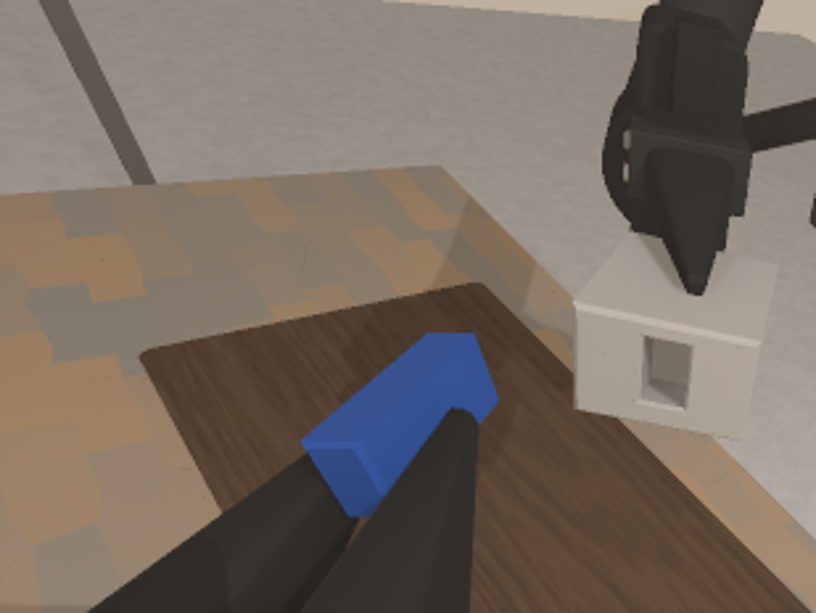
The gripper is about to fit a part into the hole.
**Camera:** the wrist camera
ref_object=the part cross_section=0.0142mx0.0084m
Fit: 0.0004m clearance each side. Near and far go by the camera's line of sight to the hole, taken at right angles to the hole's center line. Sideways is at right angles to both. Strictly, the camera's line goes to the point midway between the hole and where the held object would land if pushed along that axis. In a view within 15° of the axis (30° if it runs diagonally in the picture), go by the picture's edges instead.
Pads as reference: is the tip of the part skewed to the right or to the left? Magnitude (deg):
0°
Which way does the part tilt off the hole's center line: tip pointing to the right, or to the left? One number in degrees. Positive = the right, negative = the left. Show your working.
Tip at [467, 365]
30 mm back along its center line: [369, 465]
If it were straight, that would be at [369, 465]
The difference has a component of 0.0 px to the right
At about 7.83 px/mm, that's 0.0 / 7.83 = 0.0 mm
Its tail end leans asin(0.0 / 30) = 0° that way
Answer: 0
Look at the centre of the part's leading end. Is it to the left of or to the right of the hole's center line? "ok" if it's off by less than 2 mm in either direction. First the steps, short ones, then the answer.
Tip at [467, 365], hole at [663, 375]
Gap along the axis ≈ 9.1 mm
Pushed straight in, it lands at [489, 342]
Its miss has a component of 161.7 px to the left
Scale that way ≈ 5.36 px/mm
Offset = 161.7 / 5.36 = 30.2 mm
Answer: left
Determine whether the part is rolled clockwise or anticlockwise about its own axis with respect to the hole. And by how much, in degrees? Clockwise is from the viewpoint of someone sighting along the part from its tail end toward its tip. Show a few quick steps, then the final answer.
Across its tip, its midline runs from [454, 335] to [478, 394]
Matched to the hole, that would run from [463, 335] to [470, 393]
So it's rolled about 13° anticlockwise
Answer: anticlockwise, 13°
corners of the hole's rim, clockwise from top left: [642, 338], [690, 348], [683, 409], [639, 401]
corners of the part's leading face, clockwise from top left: [436, 335], [473, 335], [495, 394], [461, 394]
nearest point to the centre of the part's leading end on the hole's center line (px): [653, 399]
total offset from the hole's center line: 34.5 mm
